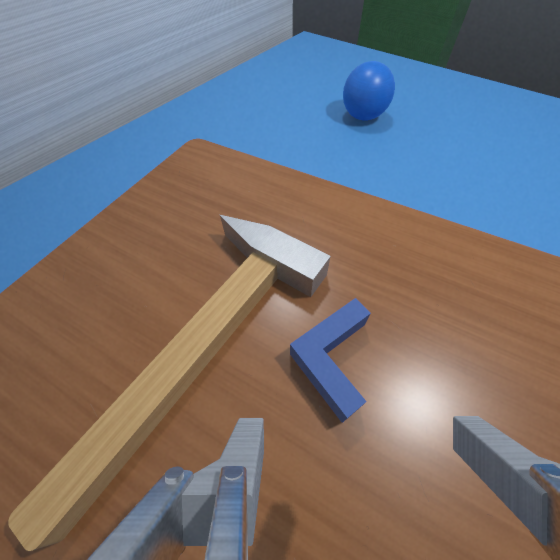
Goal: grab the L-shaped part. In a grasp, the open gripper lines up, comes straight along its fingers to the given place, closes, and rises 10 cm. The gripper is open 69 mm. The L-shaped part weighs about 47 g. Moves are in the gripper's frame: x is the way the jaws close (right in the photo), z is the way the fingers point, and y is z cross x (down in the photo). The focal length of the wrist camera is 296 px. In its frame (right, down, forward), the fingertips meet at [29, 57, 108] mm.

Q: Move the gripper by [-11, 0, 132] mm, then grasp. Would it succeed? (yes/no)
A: yes

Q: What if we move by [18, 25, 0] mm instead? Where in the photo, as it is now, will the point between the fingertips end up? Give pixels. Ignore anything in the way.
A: [407, 499]

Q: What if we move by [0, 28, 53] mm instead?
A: [334, 431]

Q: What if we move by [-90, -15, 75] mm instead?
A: [182, 345]

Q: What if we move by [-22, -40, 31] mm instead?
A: [292, 313]
